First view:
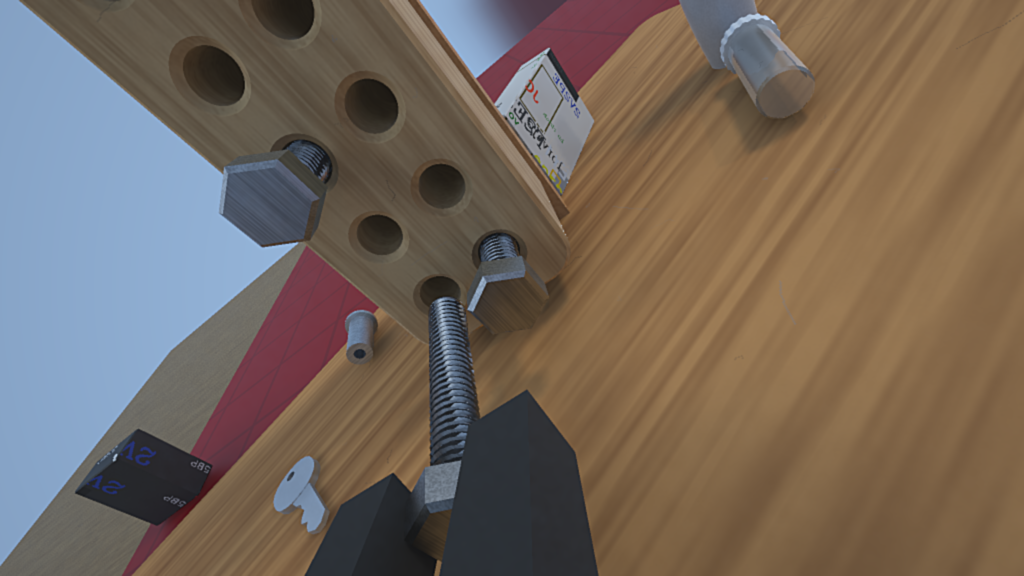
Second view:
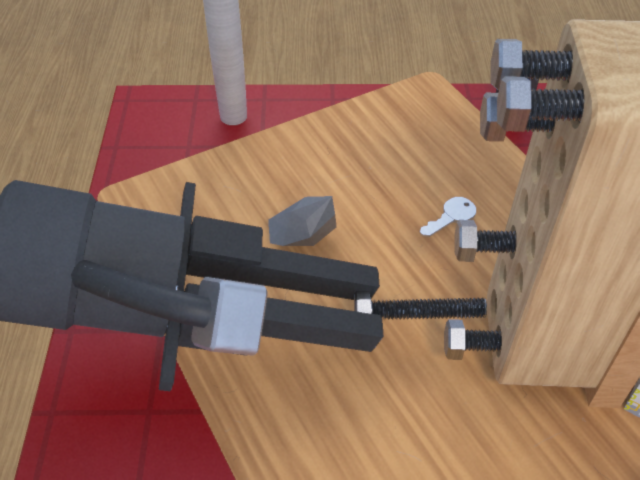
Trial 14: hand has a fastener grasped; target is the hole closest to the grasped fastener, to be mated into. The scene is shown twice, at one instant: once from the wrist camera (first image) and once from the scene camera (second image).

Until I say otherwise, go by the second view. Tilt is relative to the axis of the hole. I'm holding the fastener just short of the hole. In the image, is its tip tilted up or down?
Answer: Up
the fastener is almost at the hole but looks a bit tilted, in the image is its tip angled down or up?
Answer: its tip is angled up.
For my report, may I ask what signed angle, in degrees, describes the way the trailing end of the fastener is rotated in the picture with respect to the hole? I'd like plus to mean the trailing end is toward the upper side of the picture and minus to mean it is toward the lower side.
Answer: -3°
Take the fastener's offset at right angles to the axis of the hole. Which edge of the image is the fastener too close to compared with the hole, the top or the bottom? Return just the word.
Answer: bottom
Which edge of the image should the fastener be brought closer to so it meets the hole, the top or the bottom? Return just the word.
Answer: top
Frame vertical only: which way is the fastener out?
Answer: Toward the bottom
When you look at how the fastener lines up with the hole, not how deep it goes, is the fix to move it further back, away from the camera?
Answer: No
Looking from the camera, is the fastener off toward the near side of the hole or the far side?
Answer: Far side
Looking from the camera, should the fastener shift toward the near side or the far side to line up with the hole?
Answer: Near side
